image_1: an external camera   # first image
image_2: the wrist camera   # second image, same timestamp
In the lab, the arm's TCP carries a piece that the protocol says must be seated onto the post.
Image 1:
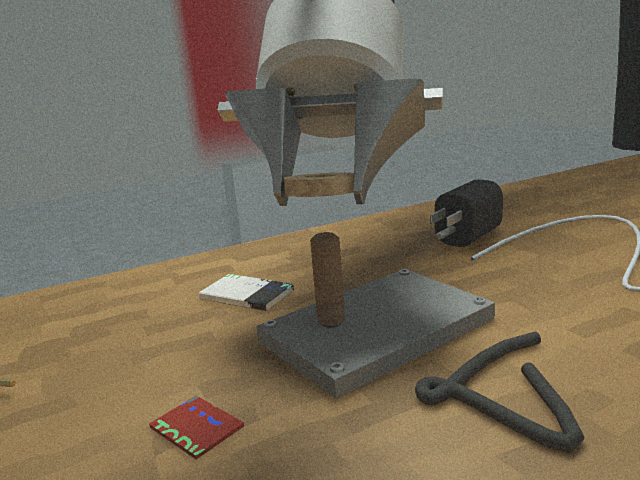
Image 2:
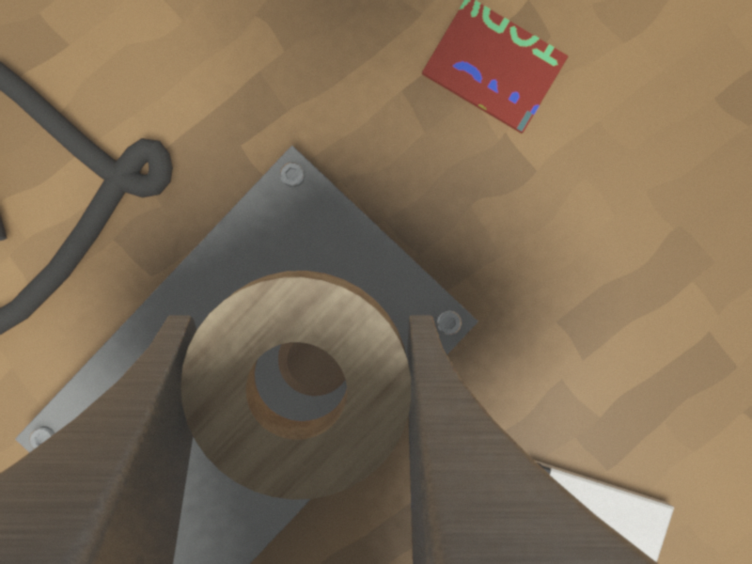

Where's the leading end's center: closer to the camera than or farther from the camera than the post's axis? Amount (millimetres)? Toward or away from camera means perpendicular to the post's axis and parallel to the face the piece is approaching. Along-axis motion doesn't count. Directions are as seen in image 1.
0.2 mm closer
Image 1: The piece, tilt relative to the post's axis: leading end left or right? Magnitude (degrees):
1 degree left
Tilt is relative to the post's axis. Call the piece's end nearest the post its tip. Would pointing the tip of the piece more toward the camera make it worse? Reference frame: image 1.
Yes
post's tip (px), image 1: [324, 235]
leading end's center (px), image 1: [320, 192]
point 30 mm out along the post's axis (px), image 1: [319, 174]
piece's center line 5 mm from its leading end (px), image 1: [320, 181]
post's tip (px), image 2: [313, 360]
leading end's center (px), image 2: [301, 376]
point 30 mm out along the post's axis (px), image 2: [295, 386]
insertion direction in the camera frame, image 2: [0.00, 0.00, 1.00]
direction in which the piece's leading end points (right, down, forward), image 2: [-0.01, -0.15, 0.99]
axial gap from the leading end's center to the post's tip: 21.3 mm
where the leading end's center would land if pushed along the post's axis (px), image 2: [313, 359]
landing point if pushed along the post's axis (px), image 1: [324, 235]
